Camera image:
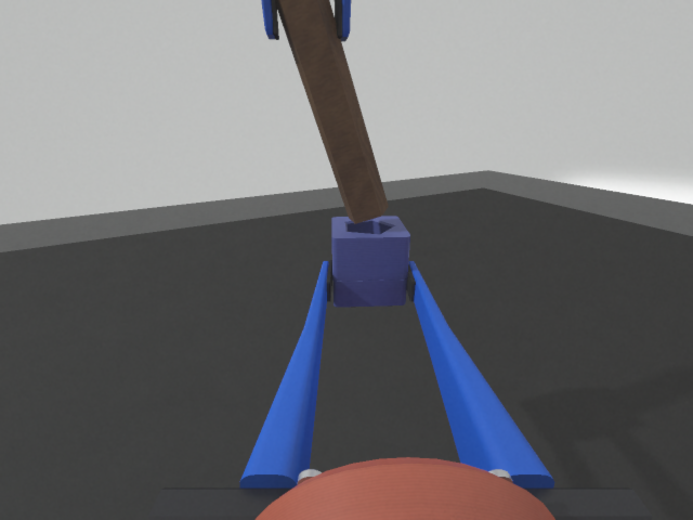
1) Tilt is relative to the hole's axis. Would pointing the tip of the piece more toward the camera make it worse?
No

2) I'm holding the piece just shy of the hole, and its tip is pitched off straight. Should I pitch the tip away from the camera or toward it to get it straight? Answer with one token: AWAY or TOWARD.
TOWARD

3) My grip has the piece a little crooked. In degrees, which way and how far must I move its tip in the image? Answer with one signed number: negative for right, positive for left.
18°

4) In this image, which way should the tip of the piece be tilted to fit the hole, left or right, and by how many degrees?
Left, 18 degrees
